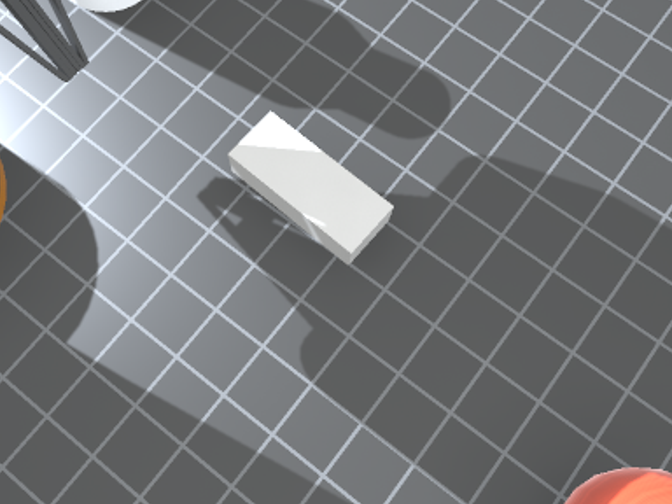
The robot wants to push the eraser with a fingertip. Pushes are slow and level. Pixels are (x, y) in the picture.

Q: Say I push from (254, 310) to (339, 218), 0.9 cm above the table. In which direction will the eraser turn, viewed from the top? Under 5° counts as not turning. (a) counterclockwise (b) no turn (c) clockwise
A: a
